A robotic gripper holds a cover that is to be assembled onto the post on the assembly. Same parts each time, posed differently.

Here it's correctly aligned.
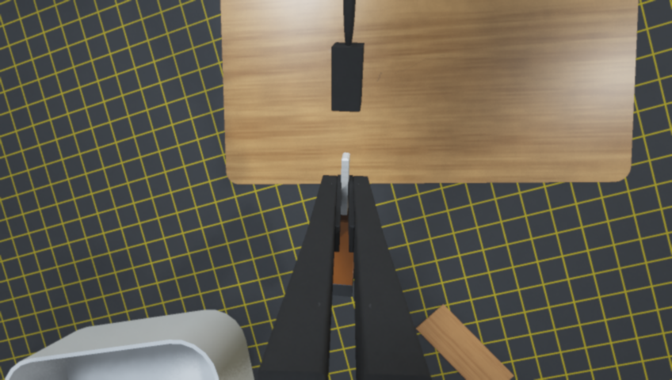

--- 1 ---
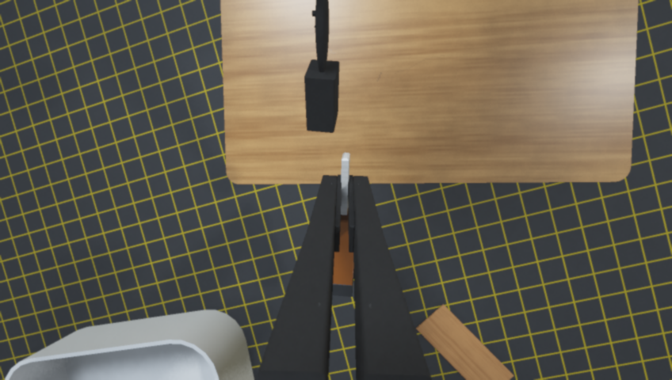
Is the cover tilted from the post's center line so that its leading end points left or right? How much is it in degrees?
left, 0.8°
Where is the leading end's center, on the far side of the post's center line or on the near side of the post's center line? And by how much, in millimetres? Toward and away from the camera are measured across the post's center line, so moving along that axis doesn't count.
far side, 2 mm
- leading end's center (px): [322, 121]
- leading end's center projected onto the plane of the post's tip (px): [323, 152]
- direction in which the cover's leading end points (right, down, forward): [-0.02, 0.72, 0.70]

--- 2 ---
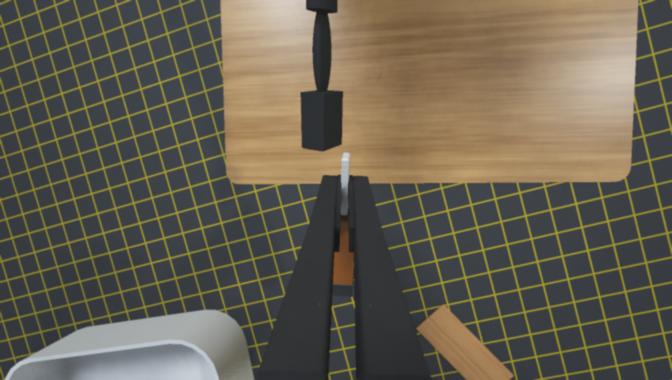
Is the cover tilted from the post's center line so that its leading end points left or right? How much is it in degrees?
left, 0.3°
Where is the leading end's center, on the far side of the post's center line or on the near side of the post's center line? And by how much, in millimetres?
far side, 2 mm
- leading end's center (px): [322, 146]
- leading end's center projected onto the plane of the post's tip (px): [322, 153]
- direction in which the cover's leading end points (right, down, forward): [-0.01, 0.93, 0.36]
